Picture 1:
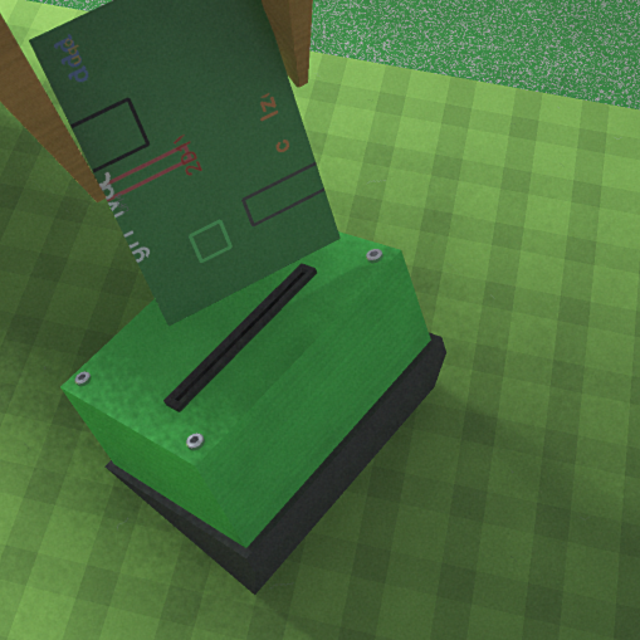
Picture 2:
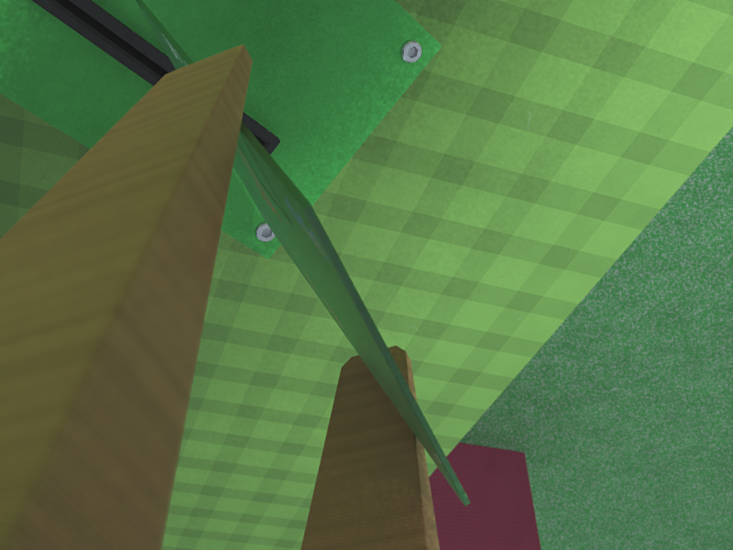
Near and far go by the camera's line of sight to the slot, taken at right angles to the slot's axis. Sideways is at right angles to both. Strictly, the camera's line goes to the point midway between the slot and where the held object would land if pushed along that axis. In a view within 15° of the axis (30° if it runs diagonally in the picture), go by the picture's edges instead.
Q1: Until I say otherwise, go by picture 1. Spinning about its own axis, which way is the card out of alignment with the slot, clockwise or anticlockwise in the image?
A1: It's out clockwise.
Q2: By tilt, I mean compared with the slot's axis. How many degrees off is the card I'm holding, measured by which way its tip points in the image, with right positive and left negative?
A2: -3°
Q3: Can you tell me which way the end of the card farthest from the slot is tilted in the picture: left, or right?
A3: Right
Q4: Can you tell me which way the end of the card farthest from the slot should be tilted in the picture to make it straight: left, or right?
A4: Left
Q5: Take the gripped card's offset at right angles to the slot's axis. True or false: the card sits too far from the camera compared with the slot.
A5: True
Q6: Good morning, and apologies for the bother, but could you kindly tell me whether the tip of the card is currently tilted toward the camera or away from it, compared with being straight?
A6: Toward
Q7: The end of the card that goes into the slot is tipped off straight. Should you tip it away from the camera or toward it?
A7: away
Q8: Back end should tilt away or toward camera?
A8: toward
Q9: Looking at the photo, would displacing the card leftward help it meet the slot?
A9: Yes
